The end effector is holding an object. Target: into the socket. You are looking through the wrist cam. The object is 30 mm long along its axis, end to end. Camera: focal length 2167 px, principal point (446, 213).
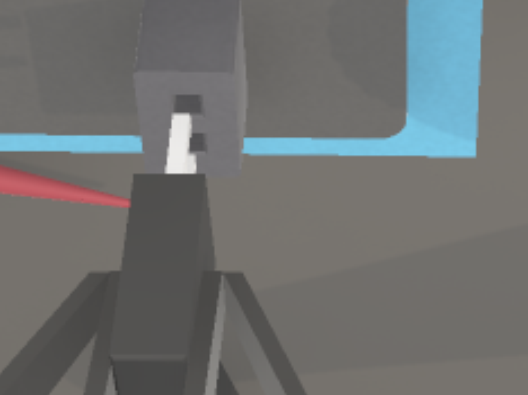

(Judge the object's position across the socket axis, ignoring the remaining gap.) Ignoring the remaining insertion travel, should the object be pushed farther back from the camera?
Yes.

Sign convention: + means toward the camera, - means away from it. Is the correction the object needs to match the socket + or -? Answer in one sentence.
The correction is -.

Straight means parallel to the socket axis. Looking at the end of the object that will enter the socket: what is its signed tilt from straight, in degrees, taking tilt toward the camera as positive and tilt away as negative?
-2°
